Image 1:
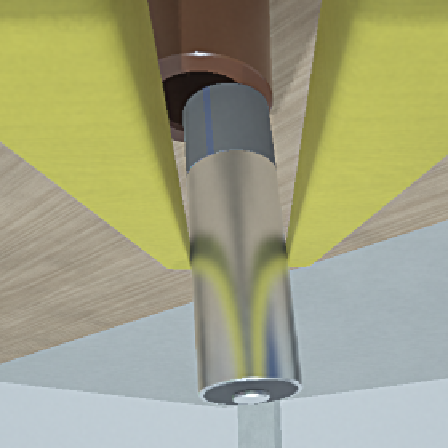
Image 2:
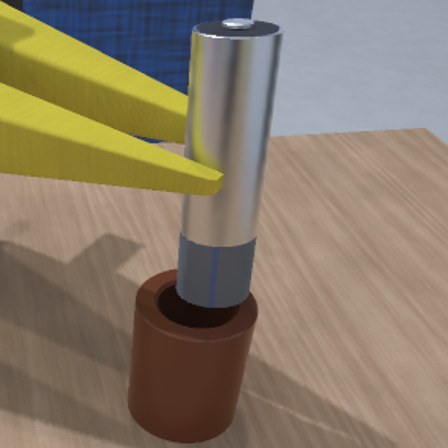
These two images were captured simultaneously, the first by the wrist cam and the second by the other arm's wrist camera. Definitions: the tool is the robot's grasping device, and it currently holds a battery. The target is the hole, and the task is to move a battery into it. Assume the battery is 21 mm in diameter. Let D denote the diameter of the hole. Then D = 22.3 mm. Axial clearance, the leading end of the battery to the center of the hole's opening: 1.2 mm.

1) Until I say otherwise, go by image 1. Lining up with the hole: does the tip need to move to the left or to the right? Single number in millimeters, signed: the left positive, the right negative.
6
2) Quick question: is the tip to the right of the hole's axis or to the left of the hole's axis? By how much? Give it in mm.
6 mm right
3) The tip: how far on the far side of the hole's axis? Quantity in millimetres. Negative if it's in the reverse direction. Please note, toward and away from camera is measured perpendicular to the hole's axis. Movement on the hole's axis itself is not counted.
2
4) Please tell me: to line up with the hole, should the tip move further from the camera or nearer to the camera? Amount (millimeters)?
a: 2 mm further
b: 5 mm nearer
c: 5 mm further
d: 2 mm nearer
d
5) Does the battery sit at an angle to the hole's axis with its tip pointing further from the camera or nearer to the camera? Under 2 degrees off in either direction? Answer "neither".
further
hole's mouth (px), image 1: (200, 104)
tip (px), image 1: (225, 113)
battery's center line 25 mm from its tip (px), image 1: (233, 200)
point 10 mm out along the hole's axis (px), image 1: (200, 140)
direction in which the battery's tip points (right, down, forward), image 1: [-0.07, -0.92, 0.38]
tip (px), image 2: (212, 290)
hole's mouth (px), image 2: (196, 301)
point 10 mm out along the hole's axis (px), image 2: (201, 273)
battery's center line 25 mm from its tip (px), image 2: (220, 209)
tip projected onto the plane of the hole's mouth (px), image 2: (211, 293)
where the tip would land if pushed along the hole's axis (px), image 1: (225, 108)
